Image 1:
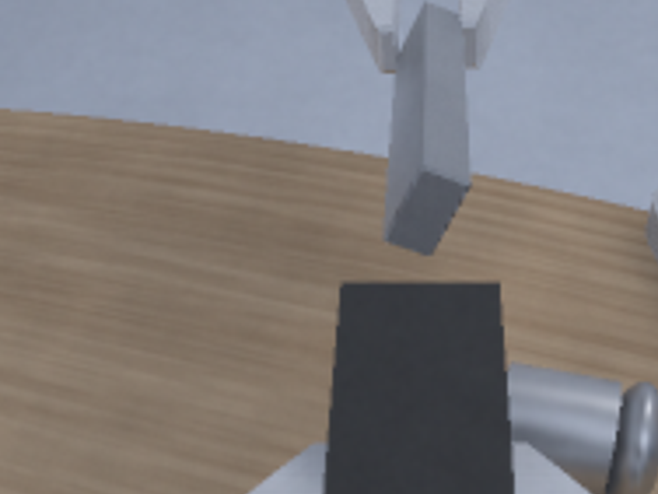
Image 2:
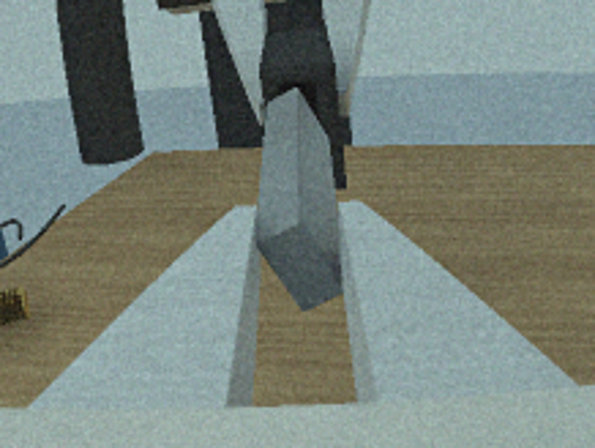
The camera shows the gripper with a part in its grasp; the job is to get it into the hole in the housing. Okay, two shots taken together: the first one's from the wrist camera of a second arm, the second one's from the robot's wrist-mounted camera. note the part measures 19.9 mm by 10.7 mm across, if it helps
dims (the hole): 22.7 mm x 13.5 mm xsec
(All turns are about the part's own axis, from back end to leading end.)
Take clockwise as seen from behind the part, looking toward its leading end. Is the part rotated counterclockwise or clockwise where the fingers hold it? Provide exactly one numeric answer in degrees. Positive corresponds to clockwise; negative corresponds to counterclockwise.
-28
